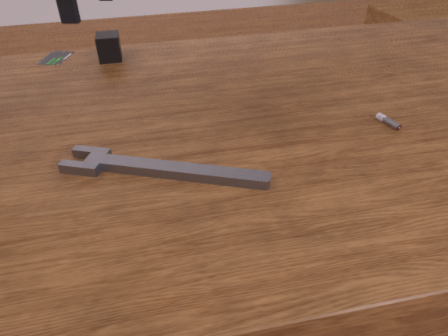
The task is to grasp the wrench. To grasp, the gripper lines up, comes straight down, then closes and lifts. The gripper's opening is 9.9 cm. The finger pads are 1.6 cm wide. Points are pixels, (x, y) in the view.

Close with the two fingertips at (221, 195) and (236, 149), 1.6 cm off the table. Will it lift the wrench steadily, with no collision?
No
